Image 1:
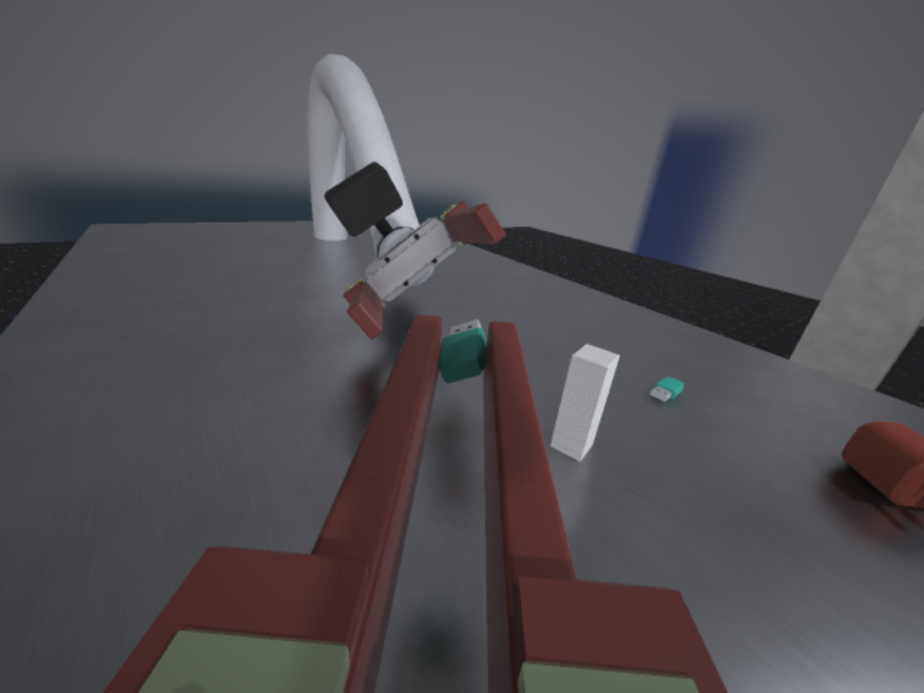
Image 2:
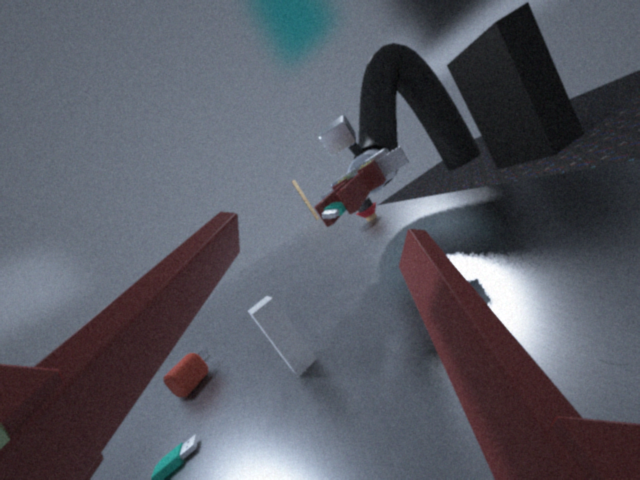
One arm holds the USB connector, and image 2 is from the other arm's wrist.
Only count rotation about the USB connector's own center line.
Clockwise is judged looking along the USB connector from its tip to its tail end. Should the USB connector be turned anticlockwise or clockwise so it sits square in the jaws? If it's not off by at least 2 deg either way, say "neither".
anticlockwise
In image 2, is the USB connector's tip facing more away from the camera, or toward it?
toward
